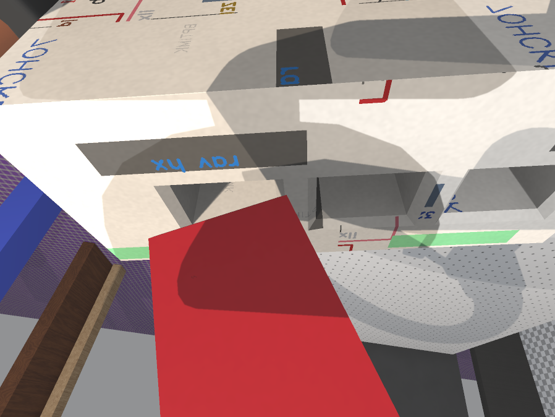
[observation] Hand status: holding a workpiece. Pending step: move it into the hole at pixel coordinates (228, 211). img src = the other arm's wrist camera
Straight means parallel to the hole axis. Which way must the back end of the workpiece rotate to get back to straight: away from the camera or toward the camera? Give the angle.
Away from the camera, 11°

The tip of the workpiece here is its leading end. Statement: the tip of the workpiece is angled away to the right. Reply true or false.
false

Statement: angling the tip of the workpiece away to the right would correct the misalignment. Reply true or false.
true

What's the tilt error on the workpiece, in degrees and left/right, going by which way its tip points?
17° left

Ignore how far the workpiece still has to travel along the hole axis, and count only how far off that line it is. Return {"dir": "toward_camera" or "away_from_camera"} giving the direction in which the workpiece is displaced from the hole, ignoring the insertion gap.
{"dir": "toward_camera"}

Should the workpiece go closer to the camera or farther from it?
Farther

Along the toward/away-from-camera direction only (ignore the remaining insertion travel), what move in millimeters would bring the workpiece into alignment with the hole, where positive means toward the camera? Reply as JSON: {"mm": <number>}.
{"mm": -9}
